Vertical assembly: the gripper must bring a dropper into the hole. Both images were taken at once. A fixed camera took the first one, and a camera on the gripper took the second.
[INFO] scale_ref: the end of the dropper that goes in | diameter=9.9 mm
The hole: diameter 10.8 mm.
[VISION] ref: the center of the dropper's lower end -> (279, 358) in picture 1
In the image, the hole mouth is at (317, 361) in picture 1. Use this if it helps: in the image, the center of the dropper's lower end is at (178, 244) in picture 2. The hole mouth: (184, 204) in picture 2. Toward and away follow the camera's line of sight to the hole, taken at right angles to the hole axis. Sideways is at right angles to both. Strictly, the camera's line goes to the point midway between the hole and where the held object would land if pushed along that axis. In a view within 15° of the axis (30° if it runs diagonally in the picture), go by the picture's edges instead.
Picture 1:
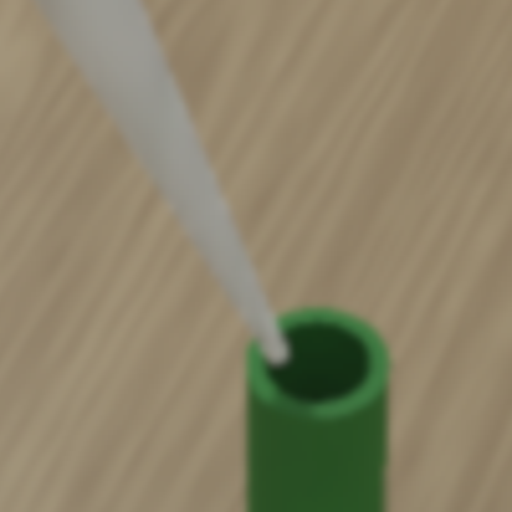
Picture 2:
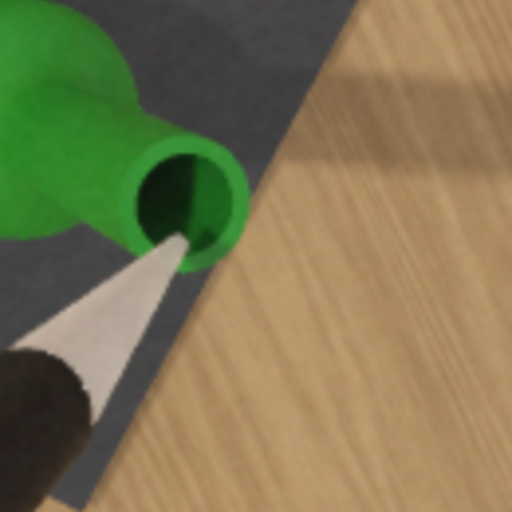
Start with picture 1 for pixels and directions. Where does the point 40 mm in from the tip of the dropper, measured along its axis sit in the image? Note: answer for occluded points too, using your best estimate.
(99, 17)
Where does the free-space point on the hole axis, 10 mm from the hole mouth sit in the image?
(318, 295)
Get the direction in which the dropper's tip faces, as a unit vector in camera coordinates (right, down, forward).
[0.44, 0.85, 0.31]
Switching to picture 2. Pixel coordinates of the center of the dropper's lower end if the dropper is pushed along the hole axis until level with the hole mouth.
(171, 239)
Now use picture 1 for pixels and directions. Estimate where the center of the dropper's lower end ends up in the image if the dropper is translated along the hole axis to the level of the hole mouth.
(279, 372)
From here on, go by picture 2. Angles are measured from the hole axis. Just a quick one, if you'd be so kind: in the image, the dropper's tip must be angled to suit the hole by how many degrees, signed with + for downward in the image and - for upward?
+21°
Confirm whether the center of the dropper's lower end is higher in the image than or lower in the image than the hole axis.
lower
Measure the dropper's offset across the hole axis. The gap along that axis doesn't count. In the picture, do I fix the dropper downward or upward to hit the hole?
Fix it upward in the picture.
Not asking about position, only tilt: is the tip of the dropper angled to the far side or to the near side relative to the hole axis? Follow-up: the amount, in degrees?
far side, 29°
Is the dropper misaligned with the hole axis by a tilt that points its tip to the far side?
yes
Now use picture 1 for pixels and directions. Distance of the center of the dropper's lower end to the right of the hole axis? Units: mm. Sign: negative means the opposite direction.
-3.8
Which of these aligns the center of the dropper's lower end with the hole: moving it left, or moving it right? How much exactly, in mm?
right, 3.8 mm
